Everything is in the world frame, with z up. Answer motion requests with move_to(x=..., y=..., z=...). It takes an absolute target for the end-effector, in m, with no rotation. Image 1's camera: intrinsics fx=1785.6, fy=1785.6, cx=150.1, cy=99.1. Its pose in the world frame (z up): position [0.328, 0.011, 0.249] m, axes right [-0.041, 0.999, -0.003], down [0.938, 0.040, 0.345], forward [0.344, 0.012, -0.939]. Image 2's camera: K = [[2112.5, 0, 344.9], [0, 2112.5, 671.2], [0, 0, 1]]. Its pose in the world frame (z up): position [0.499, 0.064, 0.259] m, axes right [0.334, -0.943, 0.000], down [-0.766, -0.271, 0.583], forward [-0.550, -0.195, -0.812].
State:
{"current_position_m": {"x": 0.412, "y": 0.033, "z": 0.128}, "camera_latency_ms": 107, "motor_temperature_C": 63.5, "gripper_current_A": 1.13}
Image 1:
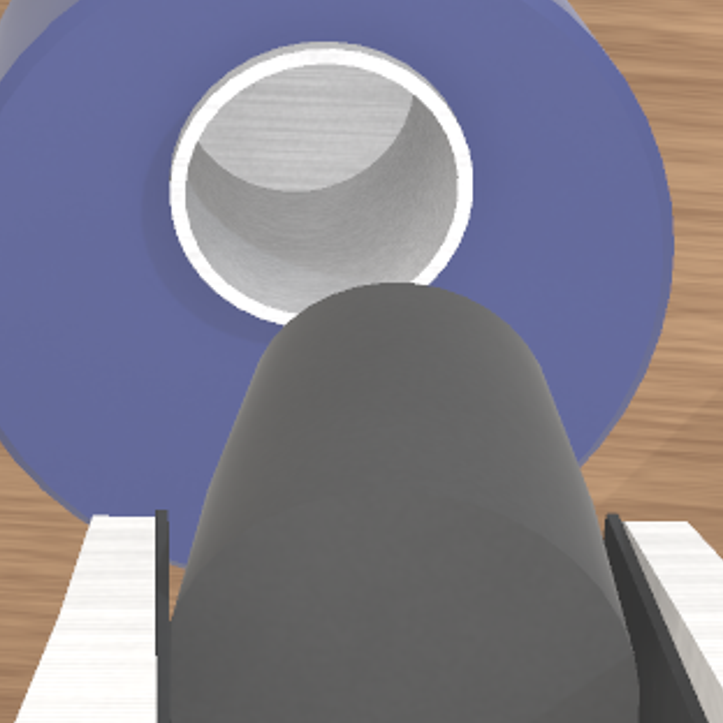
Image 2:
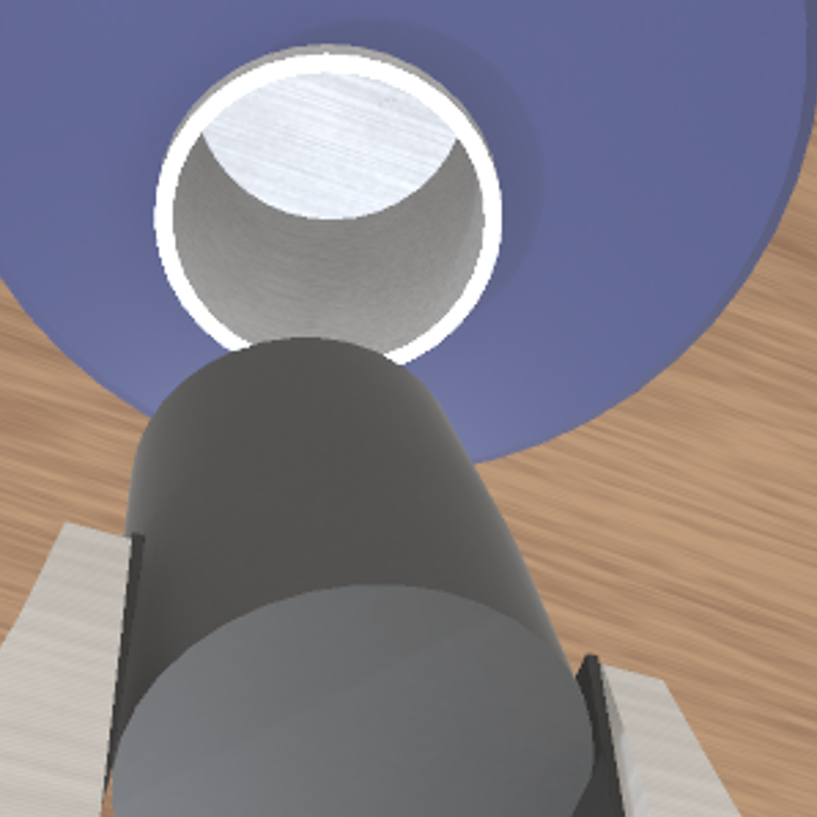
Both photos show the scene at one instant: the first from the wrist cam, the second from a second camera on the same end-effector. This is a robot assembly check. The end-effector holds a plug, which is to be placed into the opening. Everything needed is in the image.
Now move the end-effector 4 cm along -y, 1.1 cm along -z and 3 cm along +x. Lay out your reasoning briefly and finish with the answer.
Now at {"x": 0.412, "y": 0.033, "z": 0.128}
Move by {"x": 0.030, "y": -0.040, "z": -0.011}
x: 0.412 + 0.030 = 0.442
y: 0.033 - 0.040 = -0.007
z: 0.128 - 0.011 = 0.117
Answer: move_to(x=0.442, y=-0.007, z=0.117)
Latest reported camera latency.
107 ms
